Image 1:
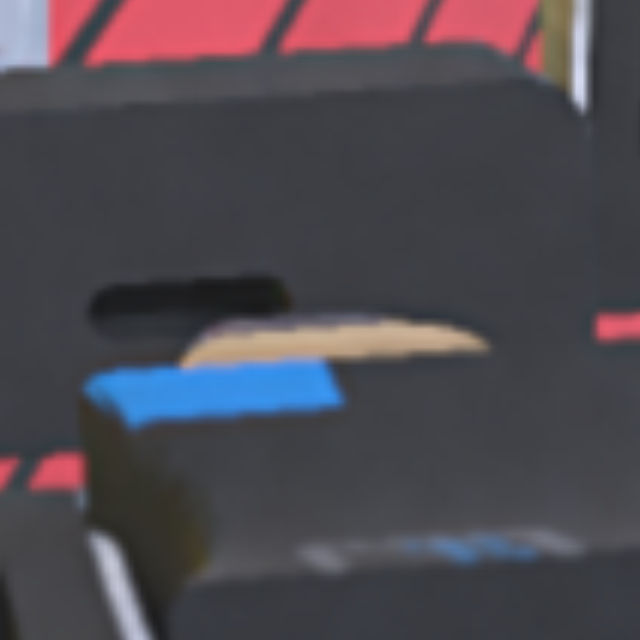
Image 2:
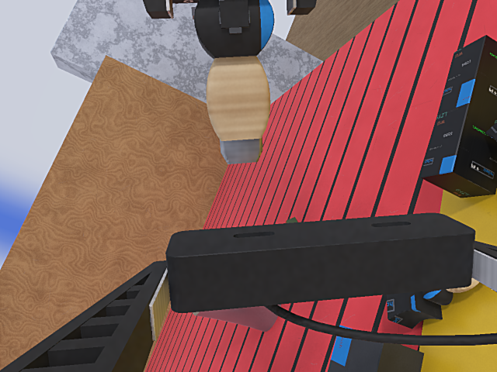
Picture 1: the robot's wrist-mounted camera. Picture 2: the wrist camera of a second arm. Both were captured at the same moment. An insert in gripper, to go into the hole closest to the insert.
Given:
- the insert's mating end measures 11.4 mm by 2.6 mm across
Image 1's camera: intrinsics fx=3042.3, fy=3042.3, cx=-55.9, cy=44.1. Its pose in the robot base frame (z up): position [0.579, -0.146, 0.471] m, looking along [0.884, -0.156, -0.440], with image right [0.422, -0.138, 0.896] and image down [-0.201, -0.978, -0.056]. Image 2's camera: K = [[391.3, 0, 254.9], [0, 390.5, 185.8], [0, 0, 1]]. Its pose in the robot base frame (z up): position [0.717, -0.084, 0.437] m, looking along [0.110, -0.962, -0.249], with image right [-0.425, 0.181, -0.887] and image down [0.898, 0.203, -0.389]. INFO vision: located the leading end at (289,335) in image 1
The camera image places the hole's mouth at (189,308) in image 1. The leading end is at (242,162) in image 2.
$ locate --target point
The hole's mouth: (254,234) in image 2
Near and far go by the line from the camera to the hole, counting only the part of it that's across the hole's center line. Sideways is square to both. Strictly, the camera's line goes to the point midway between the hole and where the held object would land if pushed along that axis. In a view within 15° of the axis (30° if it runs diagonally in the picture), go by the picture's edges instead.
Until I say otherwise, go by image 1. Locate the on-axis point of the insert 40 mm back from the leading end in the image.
(473,585)
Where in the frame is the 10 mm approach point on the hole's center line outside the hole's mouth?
(213,350)
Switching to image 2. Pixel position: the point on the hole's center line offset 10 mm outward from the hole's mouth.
(252,201)
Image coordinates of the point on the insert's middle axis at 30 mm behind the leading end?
(234,45)
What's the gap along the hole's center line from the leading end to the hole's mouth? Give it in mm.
22 mm
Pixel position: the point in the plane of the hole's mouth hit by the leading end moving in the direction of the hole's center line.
(246,239)
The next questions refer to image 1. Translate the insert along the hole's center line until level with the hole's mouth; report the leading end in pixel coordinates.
(228,244)
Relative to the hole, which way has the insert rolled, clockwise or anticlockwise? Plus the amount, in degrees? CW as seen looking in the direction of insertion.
0°
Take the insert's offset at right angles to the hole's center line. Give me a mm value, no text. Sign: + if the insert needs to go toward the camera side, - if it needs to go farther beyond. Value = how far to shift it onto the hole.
-2
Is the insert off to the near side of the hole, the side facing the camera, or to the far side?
near
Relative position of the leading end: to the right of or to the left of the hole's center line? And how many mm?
right, 4 mm
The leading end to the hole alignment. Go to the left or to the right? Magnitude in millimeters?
left, 4 mm
